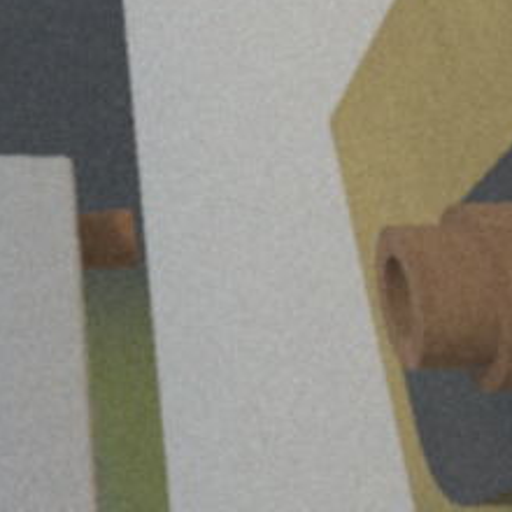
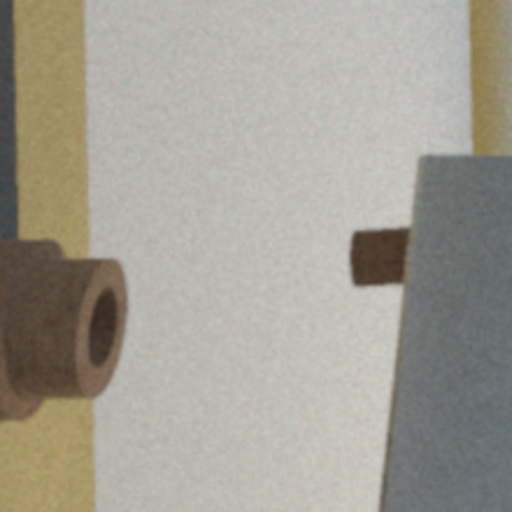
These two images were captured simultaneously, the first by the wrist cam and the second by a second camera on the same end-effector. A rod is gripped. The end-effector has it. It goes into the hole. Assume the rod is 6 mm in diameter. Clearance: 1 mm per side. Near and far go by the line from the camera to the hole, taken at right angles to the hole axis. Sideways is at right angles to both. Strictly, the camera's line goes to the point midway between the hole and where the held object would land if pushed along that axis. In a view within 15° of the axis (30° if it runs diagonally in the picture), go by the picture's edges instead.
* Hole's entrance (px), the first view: (397, 296)
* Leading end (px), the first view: (134, 237)
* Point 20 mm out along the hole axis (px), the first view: (204, 299)
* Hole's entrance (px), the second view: (103, 326)
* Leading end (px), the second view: (355, 258)
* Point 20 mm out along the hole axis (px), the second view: (286, 324)
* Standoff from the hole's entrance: 26.2 mm
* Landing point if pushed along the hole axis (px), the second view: (129, 261)
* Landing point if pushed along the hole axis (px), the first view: (371, 233)

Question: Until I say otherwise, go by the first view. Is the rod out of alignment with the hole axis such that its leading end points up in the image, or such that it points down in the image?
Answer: Up

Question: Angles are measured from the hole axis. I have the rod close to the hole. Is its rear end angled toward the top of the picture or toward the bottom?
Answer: Bottom

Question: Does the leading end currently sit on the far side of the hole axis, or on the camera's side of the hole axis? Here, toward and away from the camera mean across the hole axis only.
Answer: Far side
